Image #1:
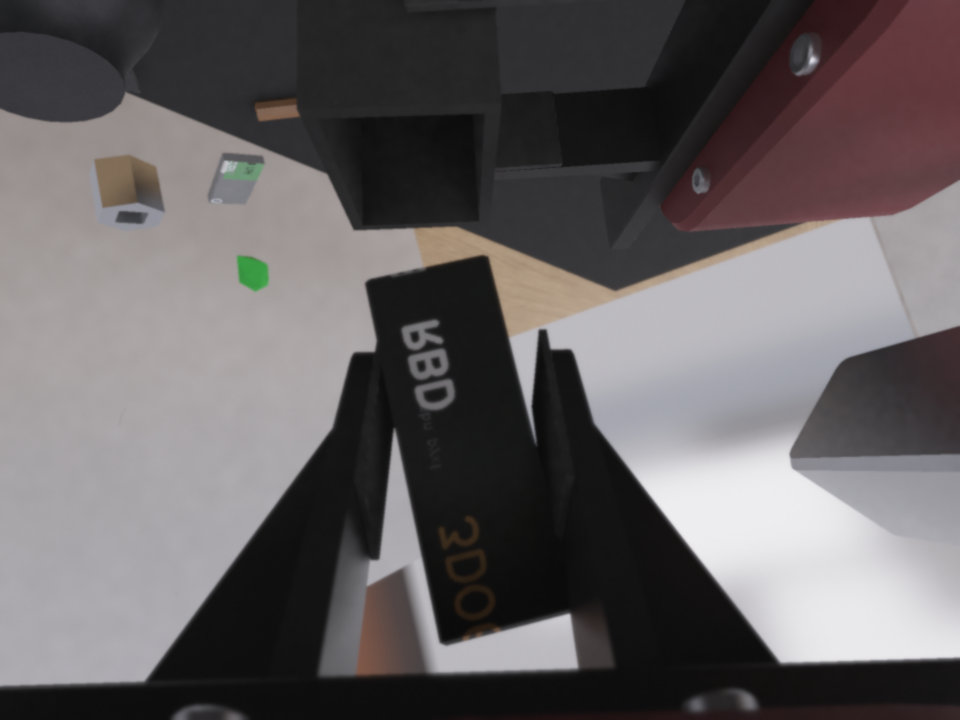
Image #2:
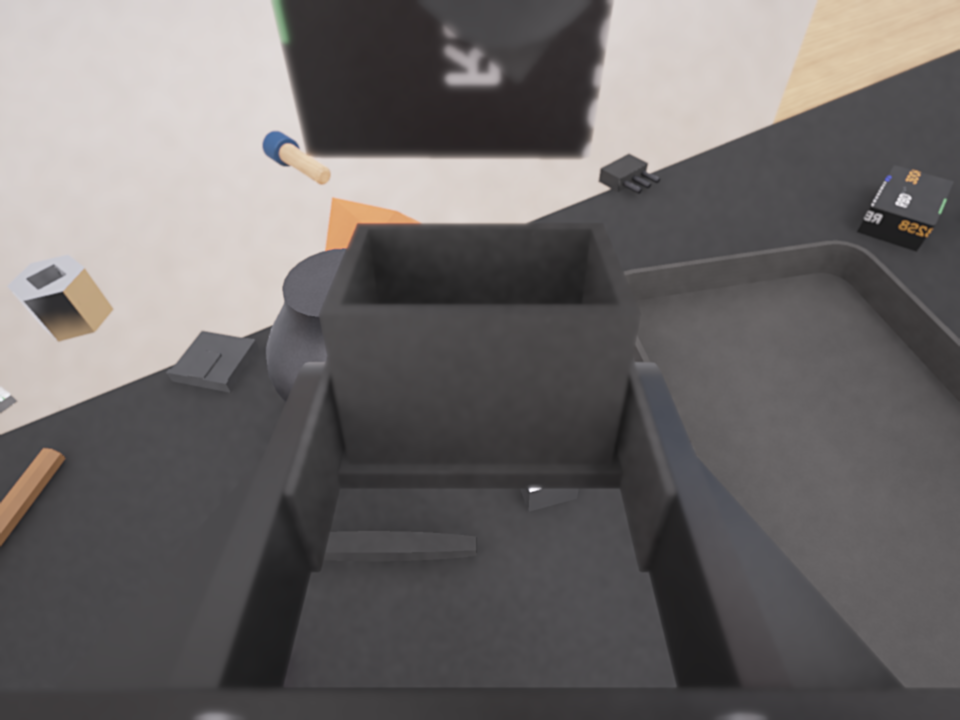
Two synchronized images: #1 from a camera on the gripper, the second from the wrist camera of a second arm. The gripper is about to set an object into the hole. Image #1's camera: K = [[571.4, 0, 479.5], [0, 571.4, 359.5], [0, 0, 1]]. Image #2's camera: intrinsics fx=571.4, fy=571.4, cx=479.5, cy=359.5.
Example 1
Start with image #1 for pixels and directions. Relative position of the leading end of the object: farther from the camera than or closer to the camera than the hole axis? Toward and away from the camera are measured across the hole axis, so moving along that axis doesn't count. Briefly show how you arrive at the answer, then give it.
Image #1: tip at (432, 296), hole at (413, 179)
Image #2: tip at (451, 123), hole at (479, 262)
Let g be the gap along the axis, d the offset away from image #1's camera, and s the offset to the right in image #1
s ≈ 2.3 mm
In image #1 it looks 17.5 mm out along the axis: 0.88 g + 0.47 d - 0.01 s = 17.5
In image #2 it looks -3.2 mm across the axis (right is positive): -1.0 d - 0.06 s = -3.2
Solving: g = 18.3 mm, d = 3.1 mm
Final answer: Farther

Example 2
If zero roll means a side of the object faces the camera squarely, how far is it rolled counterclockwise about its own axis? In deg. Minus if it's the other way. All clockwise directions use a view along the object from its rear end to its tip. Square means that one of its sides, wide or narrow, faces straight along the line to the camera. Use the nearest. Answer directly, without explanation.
-1

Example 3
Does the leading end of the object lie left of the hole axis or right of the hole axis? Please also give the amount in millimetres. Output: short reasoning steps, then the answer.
Tip at (432, 296), hole at (413, 179)
Gap along the axis ≈ 18.3 mm
Pushed straight in, it lands at (427, 188)
Its miss has a component of 14.5 px right
Scale that way ≈ 6.28 px/mm
Offset = 14.5 / 6.28 = 2.3 mm
Final answer: Right, 2.3 mm
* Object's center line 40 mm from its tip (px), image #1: (491, 556)
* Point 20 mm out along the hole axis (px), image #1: (417, 302)
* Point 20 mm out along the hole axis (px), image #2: (479, 102)
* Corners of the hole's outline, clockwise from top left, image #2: (368, 228), (591, 228), (619, 304), (340, 304)
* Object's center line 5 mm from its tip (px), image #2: (449, 76)
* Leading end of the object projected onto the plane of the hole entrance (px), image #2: (455, 270)

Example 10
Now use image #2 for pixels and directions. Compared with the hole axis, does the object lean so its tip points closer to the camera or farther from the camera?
Farther
